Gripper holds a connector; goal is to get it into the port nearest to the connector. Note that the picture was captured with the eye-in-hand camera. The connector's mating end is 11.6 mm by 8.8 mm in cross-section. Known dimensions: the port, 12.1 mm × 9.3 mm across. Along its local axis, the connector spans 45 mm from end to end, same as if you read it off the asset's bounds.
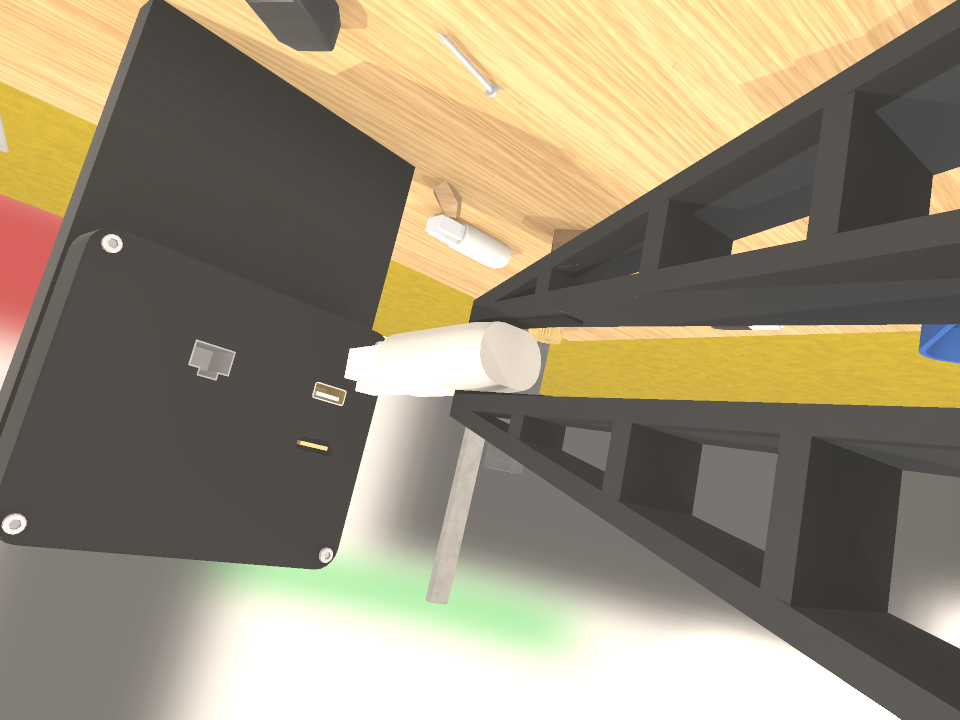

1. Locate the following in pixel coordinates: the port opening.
(212, 358)
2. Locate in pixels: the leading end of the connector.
(368, 369)
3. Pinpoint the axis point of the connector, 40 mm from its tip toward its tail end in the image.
(491, 358)
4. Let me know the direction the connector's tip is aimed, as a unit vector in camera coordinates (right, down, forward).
[-0.68, 0.06, 0.73]
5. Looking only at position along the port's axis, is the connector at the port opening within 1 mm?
No
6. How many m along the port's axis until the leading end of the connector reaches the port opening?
0.078 m
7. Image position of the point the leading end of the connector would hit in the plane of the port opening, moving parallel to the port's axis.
(216, 357)
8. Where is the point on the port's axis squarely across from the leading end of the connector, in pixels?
(363, 370)
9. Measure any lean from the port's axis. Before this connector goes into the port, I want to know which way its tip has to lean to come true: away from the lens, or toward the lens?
Toward the lens
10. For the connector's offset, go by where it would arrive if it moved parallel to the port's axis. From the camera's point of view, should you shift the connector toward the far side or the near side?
The near side
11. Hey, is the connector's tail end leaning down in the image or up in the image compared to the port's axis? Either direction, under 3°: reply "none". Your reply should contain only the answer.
Up
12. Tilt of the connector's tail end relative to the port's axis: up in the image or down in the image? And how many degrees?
Up, 5°
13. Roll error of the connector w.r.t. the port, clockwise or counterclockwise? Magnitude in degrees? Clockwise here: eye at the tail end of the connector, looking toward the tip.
Counterclockwise, 2°
